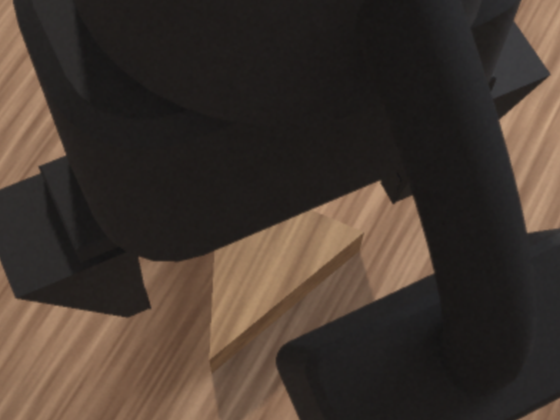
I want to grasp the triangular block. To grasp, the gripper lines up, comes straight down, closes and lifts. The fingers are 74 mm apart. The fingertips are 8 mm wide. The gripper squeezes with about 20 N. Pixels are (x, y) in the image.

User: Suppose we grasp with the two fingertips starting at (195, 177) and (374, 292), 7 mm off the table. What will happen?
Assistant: It's held firmly, and lifts cleanly.
